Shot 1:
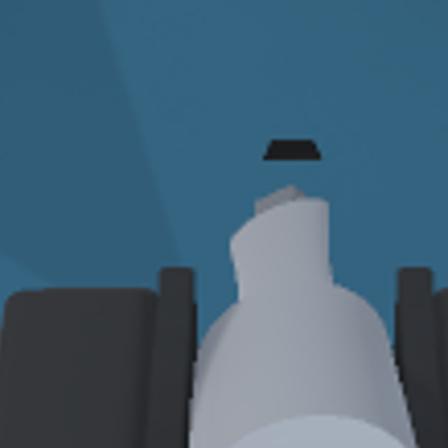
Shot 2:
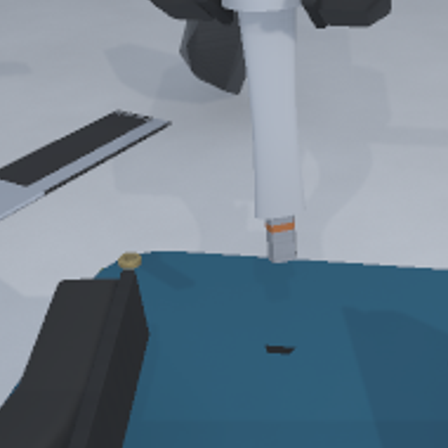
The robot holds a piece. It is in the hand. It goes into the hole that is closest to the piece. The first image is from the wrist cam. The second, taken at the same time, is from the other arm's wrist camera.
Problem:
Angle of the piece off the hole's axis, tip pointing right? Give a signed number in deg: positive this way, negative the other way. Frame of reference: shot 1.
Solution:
-1

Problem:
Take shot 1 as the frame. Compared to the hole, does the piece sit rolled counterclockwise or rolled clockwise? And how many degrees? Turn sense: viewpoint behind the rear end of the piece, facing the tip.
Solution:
25° counterclockwise

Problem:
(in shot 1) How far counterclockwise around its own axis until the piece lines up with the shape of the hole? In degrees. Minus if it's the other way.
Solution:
-25

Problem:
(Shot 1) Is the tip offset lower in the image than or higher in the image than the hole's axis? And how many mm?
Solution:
0.0 mm
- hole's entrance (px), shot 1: (292, 150)
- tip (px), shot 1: (276, 200)
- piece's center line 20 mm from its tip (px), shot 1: (283, 277)
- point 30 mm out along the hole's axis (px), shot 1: (294, 249)
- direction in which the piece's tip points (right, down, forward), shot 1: [-0.03, -0.20, 0.98]
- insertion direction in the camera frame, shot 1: [-0.01, -0.20, 0.98]
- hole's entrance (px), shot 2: (279, 349)
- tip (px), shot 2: (283, 259)
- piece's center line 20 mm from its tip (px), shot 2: (275, 131)
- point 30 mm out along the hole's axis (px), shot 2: (272, 175)
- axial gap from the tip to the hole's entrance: 16.6 mm
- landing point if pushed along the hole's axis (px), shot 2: (286, 350)
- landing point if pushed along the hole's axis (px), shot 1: (277, 151)
